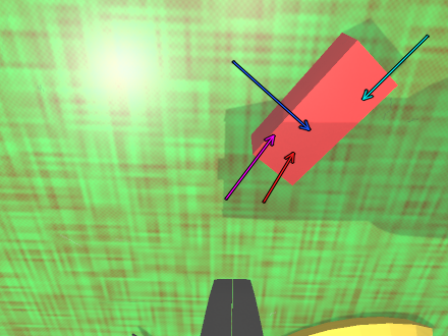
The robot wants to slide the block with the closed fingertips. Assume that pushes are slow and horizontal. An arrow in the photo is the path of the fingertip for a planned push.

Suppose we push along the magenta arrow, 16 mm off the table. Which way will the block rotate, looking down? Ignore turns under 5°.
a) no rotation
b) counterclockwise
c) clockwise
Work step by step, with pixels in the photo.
The push goes from (226, 198) to (273, 135).
In the photo, it goes mostly up.
The center of mass is at (316, 113).
The push's line passes left of the center of mass.
Pushing up, left of the center of mass, turns it clockwise.
Answer: c
